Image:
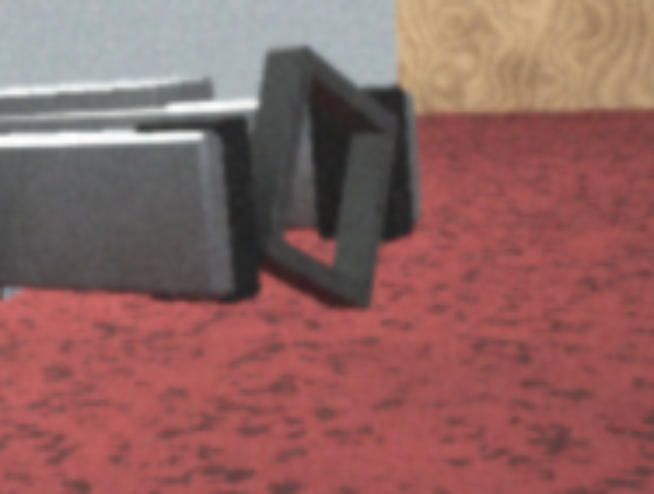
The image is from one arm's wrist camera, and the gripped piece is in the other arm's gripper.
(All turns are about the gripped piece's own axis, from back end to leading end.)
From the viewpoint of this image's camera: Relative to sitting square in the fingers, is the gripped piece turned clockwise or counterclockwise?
Clockwise
